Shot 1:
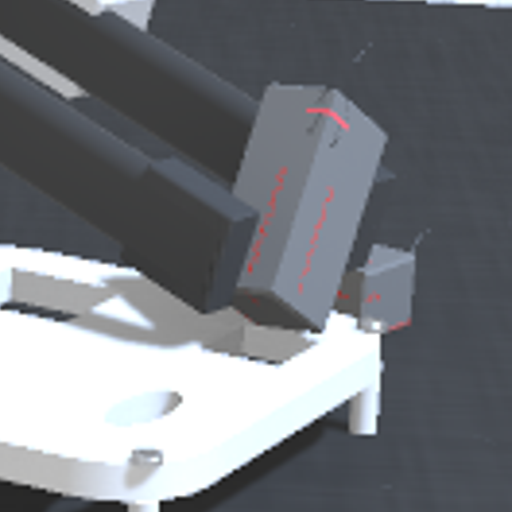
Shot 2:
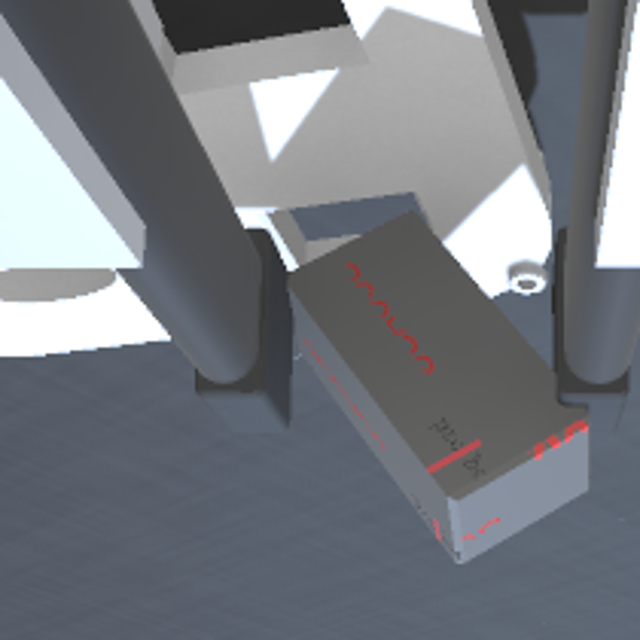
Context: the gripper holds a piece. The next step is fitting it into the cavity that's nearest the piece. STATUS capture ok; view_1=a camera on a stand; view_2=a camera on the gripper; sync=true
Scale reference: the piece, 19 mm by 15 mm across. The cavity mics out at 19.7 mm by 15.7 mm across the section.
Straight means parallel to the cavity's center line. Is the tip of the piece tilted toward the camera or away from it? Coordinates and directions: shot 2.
away
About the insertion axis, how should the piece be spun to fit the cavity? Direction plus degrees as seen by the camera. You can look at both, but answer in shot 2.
CCW 13°
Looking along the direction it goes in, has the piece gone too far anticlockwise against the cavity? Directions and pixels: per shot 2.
No
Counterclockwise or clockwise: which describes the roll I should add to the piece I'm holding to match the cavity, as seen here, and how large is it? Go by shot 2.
Counterclockwise, 13°.
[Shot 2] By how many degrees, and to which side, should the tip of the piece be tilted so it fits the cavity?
32° to the right
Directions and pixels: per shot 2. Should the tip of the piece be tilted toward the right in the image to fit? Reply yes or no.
yes
